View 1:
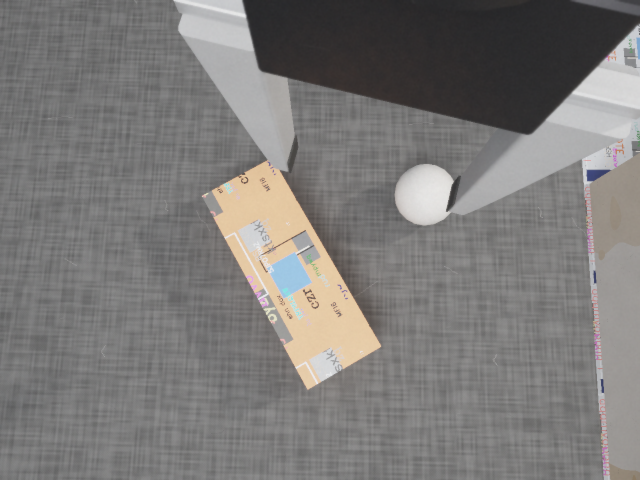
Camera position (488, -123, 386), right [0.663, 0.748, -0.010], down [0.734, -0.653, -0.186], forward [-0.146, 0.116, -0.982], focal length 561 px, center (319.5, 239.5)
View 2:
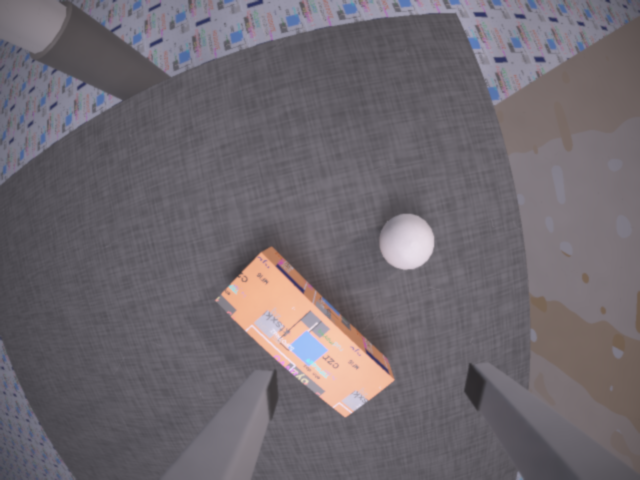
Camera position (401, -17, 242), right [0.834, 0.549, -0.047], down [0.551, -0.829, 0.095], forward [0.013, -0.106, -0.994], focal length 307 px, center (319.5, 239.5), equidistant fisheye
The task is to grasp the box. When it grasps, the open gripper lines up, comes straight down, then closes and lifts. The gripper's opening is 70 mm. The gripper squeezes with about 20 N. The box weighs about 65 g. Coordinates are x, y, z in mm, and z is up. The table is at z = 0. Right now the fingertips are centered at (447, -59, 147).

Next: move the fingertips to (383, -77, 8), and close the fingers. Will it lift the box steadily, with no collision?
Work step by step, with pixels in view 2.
Open fingertips: (231, 261) and (317, 262)
Their height above the table: 8 mm
Way in: clear.
The fingers overlap it by 28 mm from their tips.
They meet a corner or a slope.
That's too steep for friction to hold.
Answer: No.

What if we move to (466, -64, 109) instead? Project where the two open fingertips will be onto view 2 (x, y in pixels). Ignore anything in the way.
(319, 367) and (457, 361)

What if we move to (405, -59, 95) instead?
(226, 285) and (364, 286)

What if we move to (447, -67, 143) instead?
(268, 391) and (450, 387)

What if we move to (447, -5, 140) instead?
(364, 257) and (537, 253)
